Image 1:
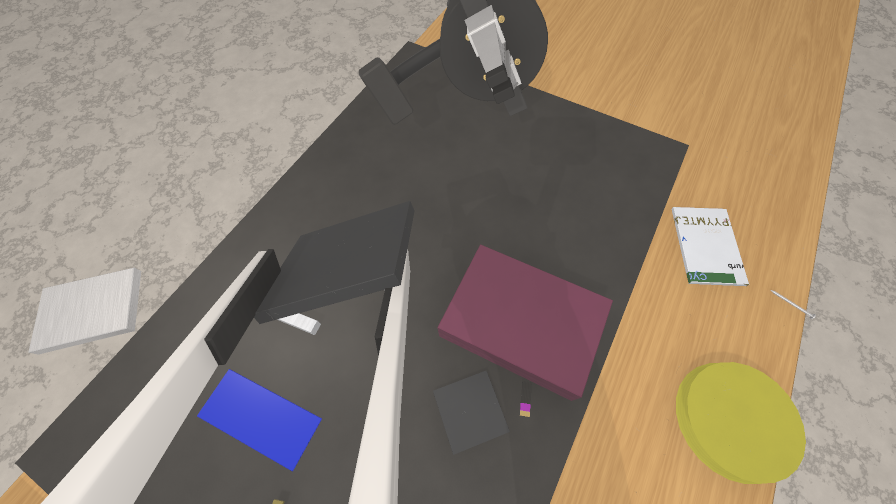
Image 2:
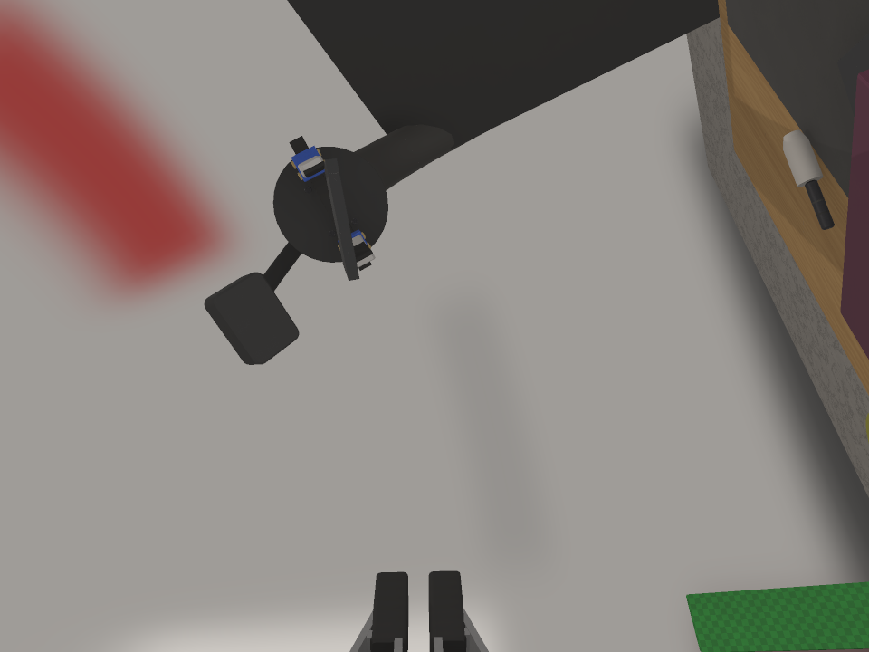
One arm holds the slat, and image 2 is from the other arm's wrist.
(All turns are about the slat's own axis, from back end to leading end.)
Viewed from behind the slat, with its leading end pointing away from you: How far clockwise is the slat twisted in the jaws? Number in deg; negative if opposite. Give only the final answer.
-18

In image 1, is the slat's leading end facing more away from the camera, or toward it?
away
